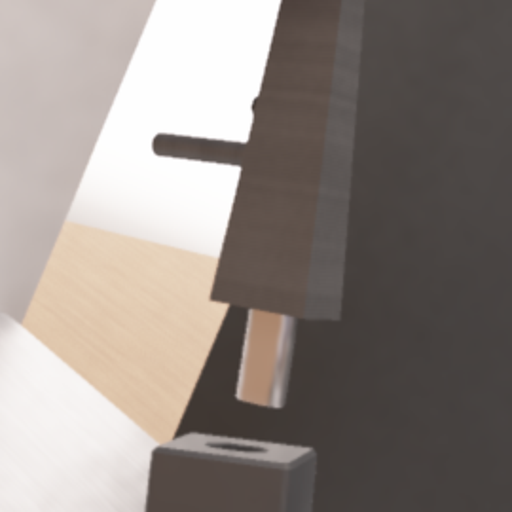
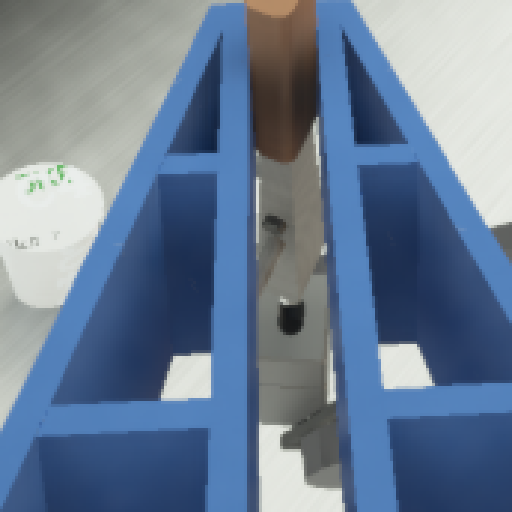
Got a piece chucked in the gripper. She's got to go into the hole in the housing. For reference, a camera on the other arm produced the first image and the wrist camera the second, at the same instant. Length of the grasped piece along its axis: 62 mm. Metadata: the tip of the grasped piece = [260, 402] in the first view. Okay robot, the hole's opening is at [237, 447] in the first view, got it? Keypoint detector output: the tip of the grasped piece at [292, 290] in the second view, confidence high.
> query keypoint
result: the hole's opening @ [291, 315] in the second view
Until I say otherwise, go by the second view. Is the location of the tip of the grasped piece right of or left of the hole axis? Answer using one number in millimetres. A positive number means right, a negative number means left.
0
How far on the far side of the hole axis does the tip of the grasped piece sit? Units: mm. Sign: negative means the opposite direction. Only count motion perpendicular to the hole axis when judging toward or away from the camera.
2
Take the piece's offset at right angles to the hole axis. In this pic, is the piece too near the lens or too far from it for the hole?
Too far
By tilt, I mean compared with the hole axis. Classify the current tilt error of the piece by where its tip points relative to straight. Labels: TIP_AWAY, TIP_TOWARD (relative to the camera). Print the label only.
TIP_TOWARD
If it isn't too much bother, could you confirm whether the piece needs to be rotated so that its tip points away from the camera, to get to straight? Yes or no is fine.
Yes
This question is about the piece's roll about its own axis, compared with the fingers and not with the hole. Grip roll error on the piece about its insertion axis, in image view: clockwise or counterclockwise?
clockwise
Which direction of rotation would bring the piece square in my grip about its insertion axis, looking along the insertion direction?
Counterclockwise
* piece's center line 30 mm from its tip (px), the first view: [318, 30]
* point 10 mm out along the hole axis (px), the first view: [250, 319]
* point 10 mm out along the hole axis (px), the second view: [288, 282]
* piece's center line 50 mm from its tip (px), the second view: [283, 54]
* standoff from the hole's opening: 4 mm
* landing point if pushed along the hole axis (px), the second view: [293, 302]
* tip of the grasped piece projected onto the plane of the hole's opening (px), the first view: [255, 450]
